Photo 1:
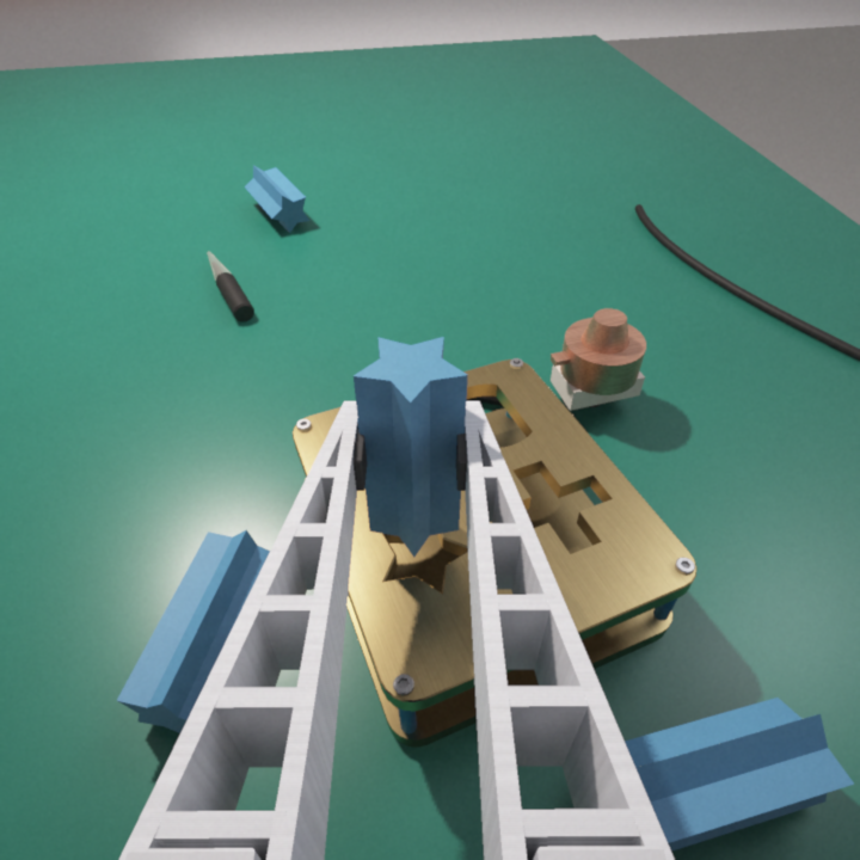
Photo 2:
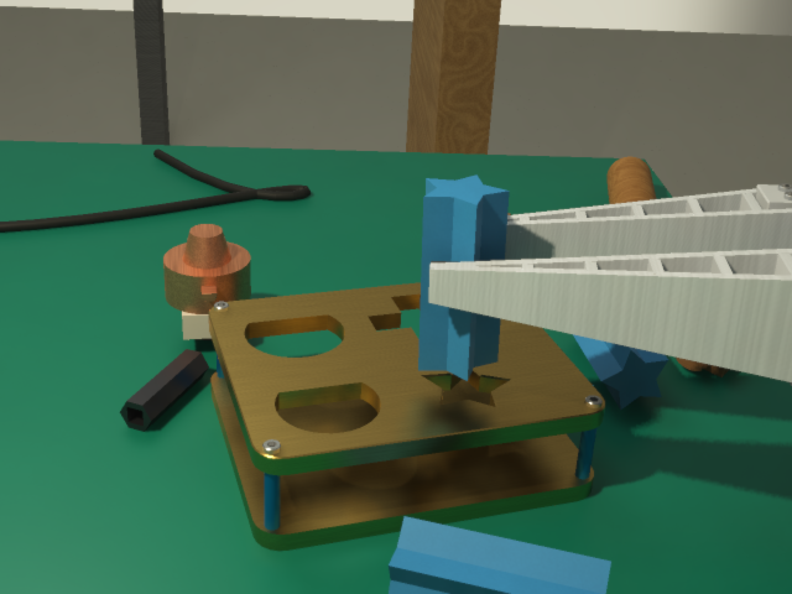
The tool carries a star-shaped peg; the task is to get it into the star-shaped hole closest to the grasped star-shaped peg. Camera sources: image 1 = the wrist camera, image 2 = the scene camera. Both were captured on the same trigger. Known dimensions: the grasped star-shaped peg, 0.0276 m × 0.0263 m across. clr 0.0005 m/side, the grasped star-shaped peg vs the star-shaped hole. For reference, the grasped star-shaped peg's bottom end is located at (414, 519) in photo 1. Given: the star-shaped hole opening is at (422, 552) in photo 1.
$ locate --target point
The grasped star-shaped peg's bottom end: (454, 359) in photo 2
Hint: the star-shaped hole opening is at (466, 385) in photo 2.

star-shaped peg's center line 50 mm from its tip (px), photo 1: (411, 397)
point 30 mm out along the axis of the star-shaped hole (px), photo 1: (419, 493)
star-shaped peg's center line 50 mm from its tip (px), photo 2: (461, 221)
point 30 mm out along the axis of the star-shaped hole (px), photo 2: (474, 307)
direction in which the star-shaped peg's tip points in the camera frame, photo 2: [-0.02, 0.90, 0.43]
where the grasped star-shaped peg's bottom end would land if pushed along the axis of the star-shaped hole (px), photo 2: (452, 387)
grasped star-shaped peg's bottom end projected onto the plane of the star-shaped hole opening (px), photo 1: (415, 539)
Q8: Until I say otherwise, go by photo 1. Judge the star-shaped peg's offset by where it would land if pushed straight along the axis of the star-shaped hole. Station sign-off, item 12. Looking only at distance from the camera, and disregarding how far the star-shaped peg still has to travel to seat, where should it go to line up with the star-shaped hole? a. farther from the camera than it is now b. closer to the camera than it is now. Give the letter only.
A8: b
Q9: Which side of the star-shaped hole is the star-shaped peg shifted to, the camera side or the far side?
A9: The far side, 5 mm.
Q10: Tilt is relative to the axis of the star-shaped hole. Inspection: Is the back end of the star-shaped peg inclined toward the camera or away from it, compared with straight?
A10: The back end is inclined 2° away from the camera.
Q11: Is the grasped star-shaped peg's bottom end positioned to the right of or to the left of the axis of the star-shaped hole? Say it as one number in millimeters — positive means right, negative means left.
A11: -2
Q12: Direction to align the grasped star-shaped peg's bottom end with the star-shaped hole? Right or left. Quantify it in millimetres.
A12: right, 2 mm
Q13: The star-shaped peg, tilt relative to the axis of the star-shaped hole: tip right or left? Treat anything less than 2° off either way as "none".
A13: none
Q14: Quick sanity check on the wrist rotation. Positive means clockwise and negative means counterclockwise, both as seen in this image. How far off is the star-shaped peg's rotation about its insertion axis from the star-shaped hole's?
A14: 22°
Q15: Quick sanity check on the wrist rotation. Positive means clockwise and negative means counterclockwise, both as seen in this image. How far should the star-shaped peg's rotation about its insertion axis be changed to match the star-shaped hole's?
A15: -22°
